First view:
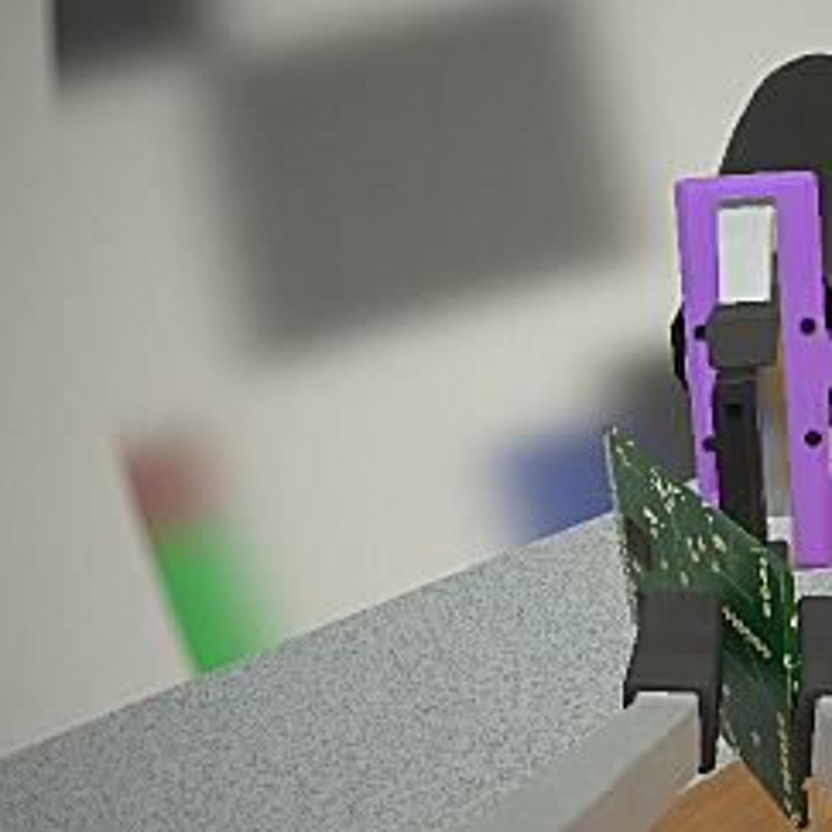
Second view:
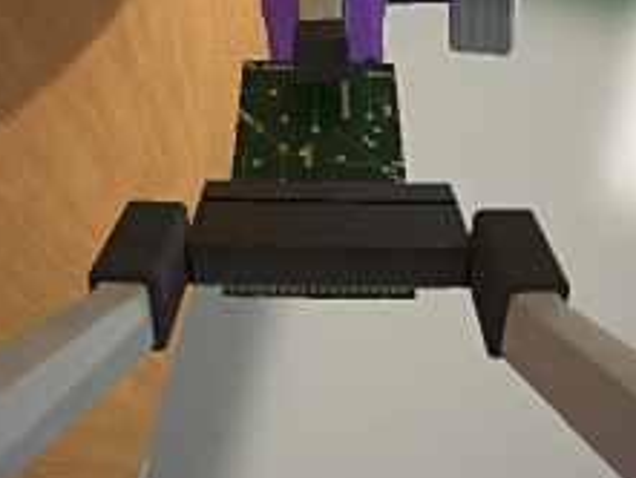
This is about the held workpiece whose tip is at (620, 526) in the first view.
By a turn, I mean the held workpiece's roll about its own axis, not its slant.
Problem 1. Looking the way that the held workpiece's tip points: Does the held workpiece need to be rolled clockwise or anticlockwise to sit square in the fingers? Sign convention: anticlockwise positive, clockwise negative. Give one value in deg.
-6.5
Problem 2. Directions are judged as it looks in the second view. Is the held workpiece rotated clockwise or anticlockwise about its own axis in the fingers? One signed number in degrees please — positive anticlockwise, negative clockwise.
-6.5
